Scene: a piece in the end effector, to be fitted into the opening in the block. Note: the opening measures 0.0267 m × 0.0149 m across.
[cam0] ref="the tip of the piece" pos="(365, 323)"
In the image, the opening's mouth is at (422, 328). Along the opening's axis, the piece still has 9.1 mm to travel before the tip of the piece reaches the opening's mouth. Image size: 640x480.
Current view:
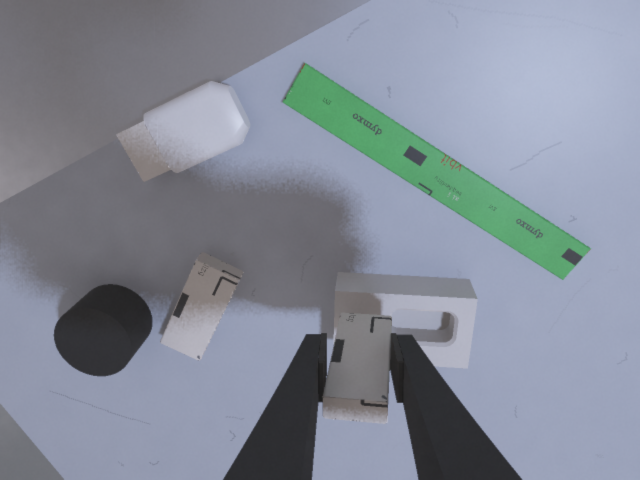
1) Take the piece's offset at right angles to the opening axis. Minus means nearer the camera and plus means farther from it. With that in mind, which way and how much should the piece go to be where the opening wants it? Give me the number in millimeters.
+9.2 mm
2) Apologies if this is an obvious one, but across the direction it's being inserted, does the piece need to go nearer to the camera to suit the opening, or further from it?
further
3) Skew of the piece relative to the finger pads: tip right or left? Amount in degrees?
right, 6°
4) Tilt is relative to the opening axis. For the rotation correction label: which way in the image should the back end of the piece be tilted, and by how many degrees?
Right, 4°
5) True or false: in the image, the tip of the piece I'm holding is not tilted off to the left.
True
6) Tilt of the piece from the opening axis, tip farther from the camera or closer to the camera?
closer
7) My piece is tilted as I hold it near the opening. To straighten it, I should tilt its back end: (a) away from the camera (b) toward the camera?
b
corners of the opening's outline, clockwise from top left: (391, 310), (456, 314), (452, 345), (389, 341)
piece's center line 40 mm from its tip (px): (357, 391)
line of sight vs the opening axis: 32°
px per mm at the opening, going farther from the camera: 2.0
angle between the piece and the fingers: 15°
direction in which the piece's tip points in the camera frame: [0.13, -0.41, 0.90]
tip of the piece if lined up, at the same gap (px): (424, 339)
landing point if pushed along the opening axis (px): (366, 312)
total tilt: 5°
